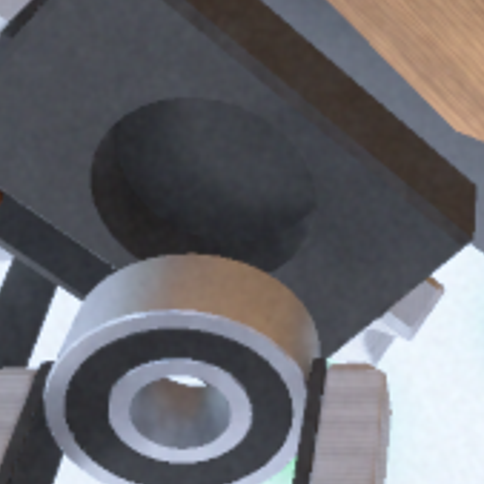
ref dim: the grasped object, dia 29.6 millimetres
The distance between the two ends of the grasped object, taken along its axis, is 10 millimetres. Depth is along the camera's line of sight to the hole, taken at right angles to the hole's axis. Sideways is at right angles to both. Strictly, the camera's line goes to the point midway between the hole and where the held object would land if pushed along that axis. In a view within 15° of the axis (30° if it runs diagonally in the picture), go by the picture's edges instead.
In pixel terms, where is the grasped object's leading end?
[197, 351]

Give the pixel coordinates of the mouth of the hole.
[204, 195]

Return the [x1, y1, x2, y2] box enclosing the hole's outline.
[90, 98, 316, 283]

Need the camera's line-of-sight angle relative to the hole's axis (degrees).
36

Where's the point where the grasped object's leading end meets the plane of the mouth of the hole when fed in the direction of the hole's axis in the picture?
[236, 255]

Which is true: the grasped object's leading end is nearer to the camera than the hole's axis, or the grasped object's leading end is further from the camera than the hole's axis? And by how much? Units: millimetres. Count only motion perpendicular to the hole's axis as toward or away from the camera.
7.6 mm further

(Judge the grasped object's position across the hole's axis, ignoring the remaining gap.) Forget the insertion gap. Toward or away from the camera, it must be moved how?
Toward the camera

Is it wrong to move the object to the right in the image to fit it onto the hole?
Yes

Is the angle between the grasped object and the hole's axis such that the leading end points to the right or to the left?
Left

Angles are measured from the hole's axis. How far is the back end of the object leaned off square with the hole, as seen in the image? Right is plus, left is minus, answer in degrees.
5°
